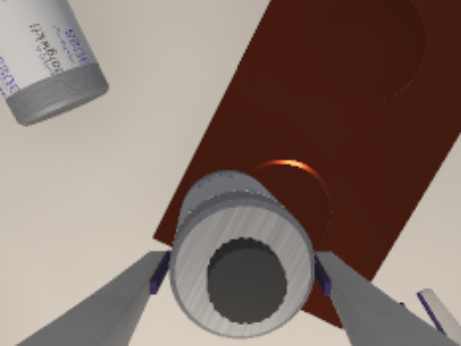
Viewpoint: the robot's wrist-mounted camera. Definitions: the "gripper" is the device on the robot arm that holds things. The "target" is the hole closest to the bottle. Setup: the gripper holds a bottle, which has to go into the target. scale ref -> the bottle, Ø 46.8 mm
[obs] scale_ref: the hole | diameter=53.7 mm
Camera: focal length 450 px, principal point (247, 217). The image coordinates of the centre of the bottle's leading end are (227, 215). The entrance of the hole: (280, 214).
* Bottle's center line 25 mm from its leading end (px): (230, 227)
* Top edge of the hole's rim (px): (281, 163)
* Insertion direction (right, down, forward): [-0.05, -0.20, 0.98]
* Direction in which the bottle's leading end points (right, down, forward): [-0.10, -0.21, 0.97]
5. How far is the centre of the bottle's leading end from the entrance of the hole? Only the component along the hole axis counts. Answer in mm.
Unclear when looking along the axis: probably 4 to 28 mm. A look from the side would settle it.
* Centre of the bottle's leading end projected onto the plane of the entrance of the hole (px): (227, 212)
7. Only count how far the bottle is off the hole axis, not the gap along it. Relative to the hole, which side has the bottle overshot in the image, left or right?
Left
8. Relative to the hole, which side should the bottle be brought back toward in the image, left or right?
Right
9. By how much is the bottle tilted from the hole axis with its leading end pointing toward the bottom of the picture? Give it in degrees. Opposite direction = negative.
-0.1
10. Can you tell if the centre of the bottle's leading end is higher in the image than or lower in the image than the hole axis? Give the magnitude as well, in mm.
1.4 mm higher
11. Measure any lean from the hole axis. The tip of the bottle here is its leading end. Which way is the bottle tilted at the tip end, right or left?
Left
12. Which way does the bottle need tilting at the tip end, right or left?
Right
